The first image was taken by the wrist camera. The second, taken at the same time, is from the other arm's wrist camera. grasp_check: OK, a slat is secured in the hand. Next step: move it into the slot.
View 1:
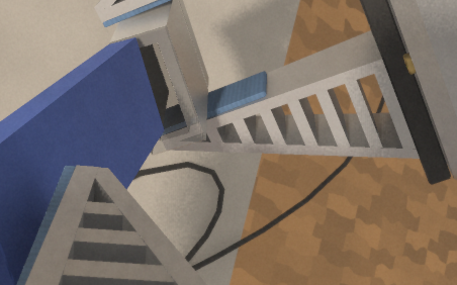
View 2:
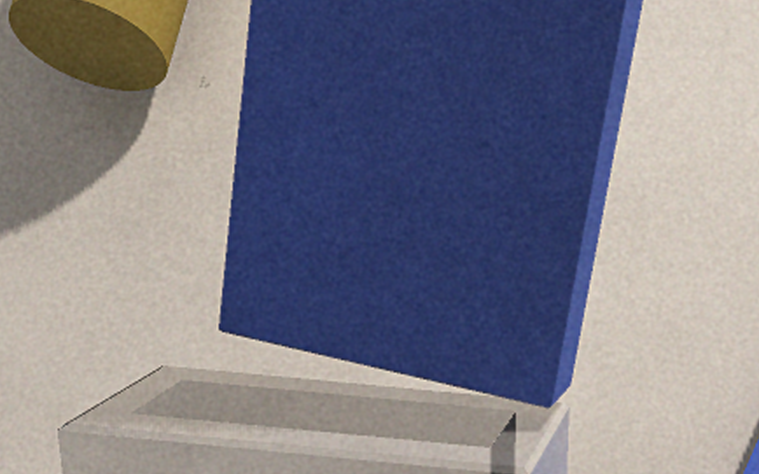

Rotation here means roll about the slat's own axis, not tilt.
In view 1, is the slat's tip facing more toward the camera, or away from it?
Away
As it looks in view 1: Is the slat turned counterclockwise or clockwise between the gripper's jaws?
Counterclockwise
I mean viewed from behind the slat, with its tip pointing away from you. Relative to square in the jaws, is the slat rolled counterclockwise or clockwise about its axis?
Counterclockwise
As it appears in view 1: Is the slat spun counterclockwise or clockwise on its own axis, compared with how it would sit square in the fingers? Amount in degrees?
Counterclockwise, 21 degrees
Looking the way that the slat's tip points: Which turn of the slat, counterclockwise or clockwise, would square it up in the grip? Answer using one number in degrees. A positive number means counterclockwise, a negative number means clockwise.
-21
